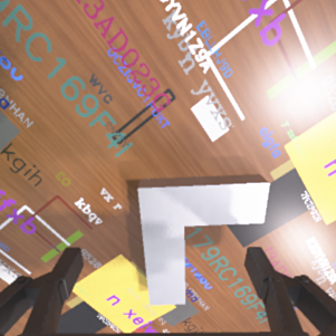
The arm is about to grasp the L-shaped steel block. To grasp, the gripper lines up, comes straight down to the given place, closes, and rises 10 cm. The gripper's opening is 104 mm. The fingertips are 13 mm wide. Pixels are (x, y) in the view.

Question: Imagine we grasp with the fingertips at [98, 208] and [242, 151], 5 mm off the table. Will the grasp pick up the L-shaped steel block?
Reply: No
